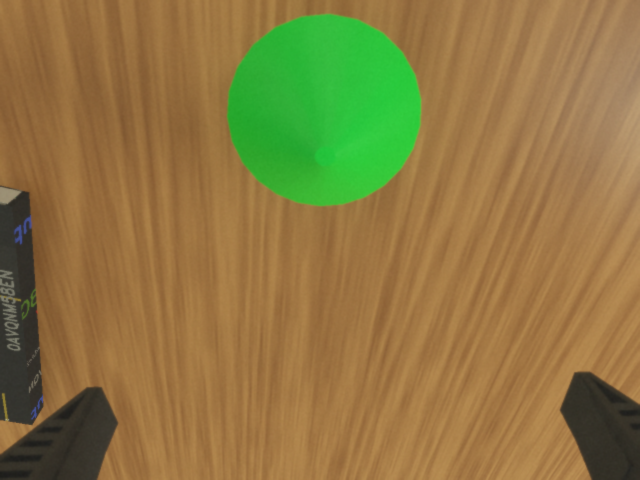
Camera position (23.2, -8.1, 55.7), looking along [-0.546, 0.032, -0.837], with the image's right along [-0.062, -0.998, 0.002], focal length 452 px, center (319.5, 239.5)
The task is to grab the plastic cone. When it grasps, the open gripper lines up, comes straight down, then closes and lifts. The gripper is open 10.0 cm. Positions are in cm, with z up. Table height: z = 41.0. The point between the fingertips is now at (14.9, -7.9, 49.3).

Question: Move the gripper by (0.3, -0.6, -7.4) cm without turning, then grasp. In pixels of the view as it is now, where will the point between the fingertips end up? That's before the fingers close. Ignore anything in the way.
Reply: (346, 215)

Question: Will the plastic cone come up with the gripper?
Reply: No

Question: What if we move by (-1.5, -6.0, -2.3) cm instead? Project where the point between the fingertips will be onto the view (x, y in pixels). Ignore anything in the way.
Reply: (552, 353)
